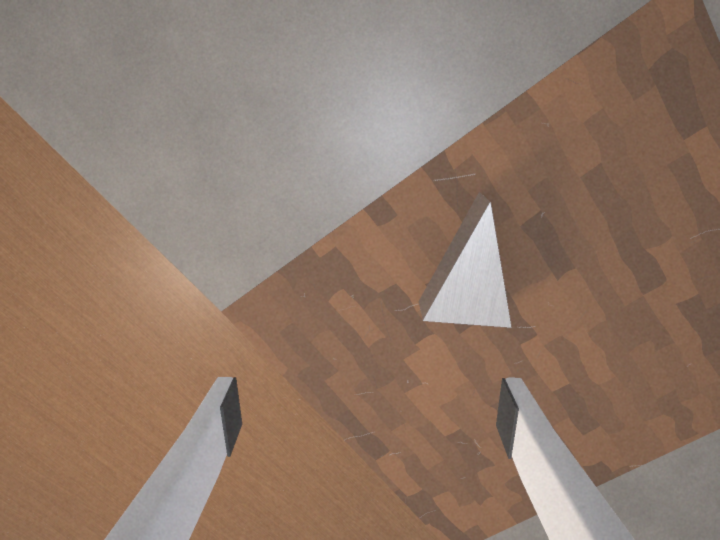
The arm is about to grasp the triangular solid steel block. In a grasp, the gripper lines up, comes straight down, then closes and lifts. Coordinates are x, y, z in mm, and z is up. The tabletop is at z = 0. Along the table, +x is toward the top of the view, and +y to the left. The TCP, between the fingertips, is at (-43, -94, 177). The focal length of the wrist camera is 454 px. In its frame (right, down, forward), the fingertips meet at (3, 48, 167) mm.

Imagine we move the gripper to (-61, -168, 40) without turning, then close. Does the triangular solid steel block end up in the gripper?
No

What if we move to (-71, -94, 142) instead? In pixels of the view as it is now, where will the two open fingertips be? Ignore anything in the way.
(265, 402) and (471, 403)

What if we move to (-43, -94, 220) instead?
(199, 499) and (540, 502)

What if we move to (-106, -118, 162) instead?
(314, 493) and (525, 495)

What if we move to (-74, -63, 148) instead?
(194, 413) and (403, 414)
